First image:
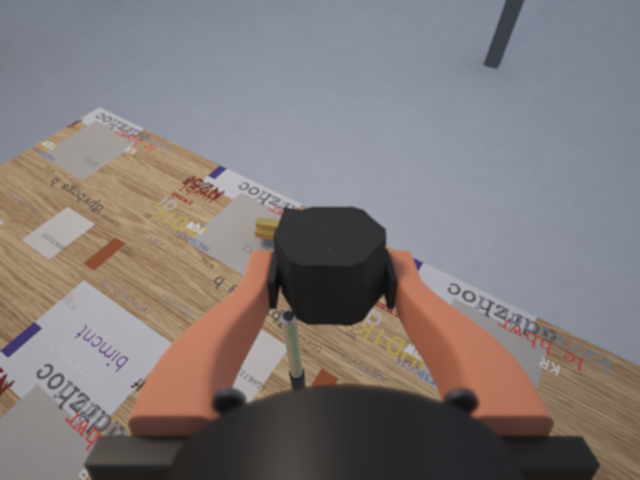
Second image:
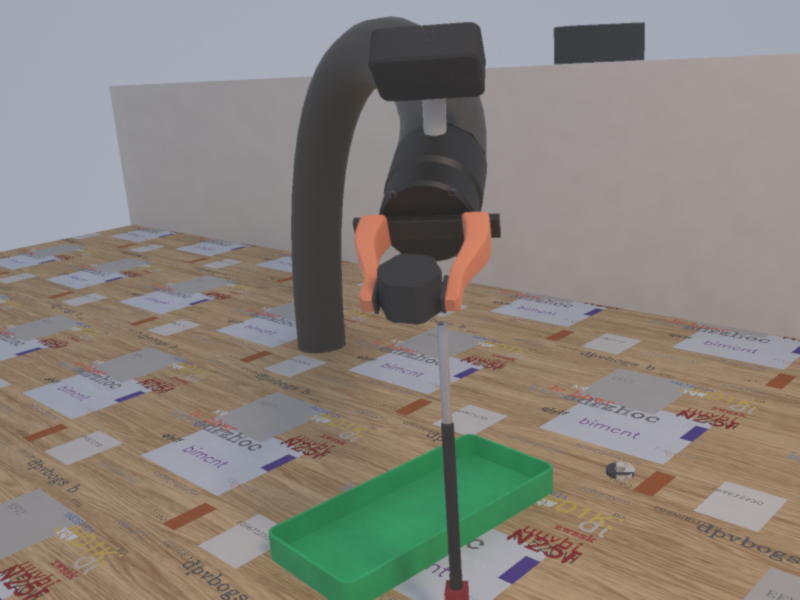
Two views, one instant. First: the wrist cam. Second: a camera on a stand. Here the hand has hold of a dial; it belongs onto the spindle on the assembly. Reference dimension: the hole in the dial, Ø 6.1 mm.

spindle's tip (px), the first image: (288, 315)
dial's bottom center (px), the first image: (332, 290)
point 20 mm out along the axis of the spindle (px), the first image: (284, 286)
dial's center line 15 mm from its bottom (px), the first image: (330, 255)
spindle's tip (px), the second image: (441, 322)
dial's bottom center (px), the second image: (411, 307)
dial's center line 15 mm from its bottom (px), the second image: (410, 283)
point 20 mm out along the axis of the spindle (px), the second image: (439, 286)
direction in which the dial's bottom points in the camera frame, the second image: [0.07, 0.83, 0.56]
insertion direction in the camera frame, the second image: [0.07, 0.96, 0.28]
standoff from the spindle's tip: 9.9 mm
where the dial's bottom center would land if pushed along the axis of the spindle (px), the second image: (413, 324)
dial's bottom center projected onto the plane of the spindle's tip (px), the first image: (331, 304)
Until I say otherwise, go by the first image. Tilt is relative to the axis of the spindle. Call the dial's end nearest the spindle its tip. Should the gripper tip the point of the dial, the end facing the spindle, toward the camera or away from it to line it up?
Away from it
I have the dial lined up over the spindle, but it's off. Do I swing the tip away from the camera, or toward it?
Away from the camera.
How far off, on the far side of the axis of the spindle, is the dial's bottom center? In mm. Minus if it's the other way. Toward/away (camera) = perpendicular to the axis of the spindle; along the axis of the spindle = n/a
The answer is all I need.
3.4
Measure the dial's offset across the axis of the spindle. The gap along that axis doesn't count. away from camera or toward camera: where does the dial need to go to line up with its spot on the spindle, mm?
toward camera, 3.4 mm
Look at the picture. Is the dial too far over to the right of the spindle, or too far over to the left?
right
